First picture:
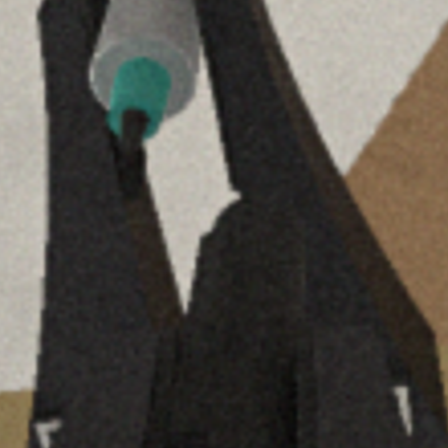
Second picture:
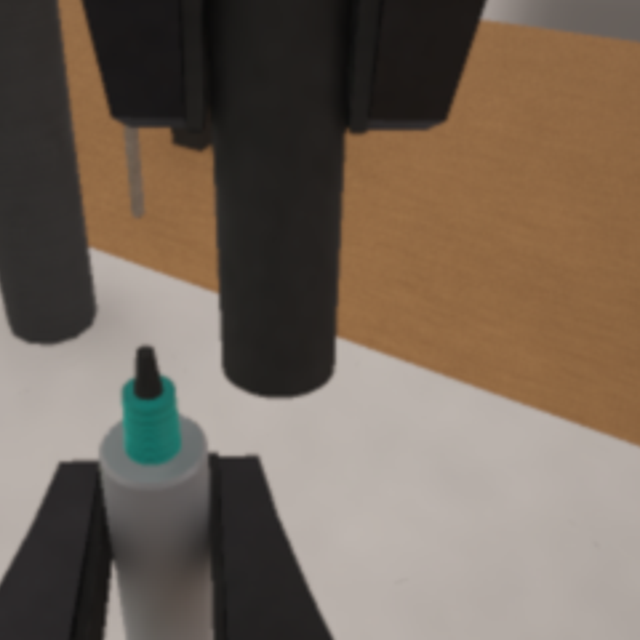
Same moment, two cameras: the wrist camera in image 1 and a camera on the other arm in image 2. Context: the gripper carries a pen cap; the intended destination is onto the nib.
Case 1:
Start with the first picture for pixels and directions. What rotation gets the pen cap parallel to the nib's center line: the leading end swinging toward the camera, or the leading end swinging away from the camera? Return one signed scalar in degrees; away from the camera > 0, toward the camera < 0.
-5

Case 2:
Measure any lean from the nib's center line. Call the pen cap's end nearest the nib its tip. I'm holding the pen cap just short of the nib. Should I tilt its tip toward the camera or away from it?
Toward the camera.

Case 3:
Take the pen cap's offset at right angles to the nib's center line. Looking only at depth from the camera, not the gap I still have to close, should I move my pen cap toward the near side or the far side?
Toward the near side.
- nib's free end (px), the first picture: (128, 147)
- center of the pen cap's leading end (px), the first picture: (259, 234)
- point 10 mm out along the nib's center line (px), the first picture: (118, 198)
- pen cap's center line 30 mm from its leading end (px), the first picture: (241, 410)
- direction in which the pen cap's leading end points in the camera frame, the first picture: [0.00, -0.44, 0.90]
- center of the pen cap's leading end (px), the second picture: (278, 367)
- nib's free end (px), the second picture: (145, 351)
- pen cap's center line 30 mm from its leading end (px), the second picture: (278, 61)
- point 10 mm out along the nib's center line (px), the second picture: (138, 279)
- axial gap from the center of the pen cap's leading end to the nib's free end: 5.8 mm
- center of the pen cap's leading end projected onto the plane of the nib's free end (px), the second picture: (276, 409)
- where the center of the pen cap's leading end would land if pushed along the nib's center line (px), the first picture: (260, 204)
